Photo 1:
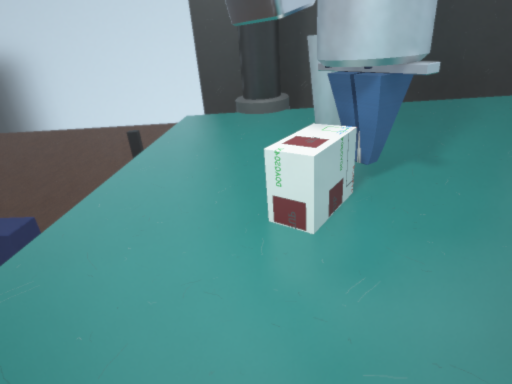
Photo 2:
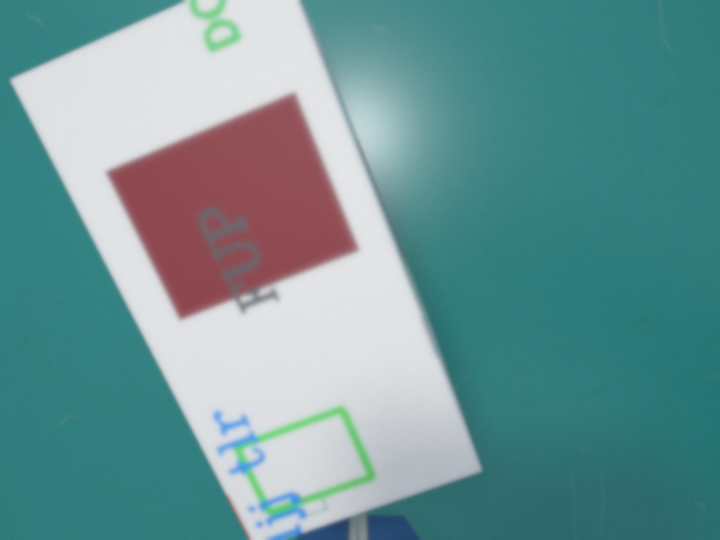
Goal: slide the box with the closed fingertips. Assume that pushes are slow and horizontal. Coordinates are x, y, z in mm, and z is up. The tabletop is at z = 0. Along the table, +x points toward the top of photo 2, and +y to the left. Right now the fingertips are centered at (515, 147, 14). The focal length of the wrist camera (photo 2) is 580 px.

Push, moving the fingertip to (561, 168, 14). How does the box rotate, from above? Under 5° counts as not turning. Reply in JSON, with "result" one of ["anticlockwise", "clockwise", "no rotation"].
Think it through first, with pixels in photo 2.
The push goes from (358, 533) to (240, 318).
In photo 2, it goes mostly up.
The center of mass is at (290, 248). Projected to the push's height, it's at (297, 235).
The push's line passes left of the center of mass.
Pushing up, left of the center of mass, turns it clockwise.
Answer: {"result": "clockwise"}

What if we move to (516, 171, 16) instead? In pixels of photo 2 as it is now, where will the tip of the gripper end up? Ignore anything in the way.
(237, 538)
